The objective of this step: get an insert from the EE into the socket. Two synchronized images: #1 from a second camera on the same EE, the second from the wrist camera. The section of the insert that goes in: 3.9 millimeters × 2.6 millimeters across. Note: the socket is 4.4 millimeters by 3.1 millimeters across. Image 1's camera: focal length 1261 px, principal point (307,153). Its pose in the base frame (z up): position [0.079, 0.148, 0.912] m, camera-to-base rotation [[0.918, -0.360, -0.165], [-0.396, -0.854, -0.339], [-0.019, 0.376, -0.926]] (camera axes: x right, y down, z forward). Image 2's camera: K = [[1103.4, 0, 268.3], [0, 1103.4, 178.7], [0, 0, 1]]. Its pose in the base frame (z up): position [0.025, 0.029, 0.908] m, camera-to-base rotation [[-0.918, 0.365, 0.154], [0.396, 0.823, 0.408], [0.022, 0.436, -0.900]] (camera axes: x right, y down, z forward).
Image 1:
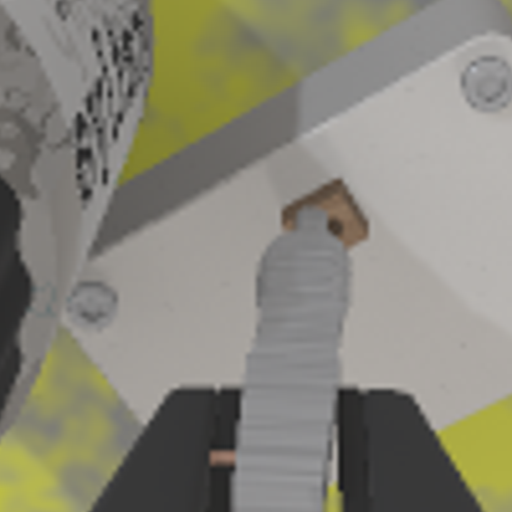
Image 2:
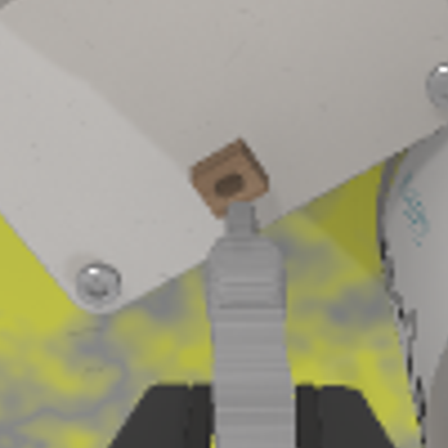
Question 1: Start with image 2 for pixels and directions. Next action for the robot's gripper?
Swing the insert's tail end 3° toward the viewer, pivoting on its tip. Twist it 33° anticlockwise, as seen from its tail end. Shift the insert 2 mm to the left and 3 mm toward the viewer. Then slide it straight in.

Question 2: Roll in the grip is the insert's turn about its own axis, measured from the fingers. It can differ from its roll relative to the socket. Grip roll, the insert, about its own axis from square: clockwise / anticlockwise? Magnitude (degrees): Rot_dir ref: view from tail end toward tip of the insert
Hard to tell from this view: somewhere between 34° clockwise and 6° anticlockwise. I'd look again from closer, or from another side.

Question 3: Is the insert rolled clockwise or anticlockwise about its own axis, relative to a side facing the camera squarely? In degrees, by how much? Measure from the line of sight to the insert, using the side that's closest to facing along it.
Hard to tell from this view: probably between 33° clockwise and 8° anticlockwise. A closer look or another angle would help.
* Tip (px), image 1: (312,217)
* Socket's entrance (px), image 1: (325,231)
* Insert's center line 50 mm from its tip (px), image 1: (284,453)
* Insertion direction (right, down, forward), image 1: [0.02, -0.38, 0.93]
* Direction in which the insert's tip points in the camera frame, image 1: [0.05, -0.33, 0.94]
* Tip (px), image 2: (240,209)
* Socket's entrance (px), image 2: (229,186)
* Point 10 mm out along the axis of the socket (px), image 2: (228,222)
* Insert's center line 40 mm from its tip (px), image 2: (253,408)
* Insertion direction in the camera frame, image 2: [-0.02, -0.44, 0.90]
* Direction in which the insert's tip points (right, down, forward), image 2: [-0.05, -0.48, 0.88]
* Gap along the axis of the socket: 2 mm
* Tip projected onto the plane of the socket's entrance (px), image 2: (240,203)
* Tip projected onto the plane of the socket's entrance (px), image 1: (312,211)

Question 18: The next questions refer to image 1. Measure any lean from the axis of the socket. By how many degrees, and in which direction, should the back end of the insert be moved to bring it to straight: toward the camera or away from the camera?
3°, away from the camera
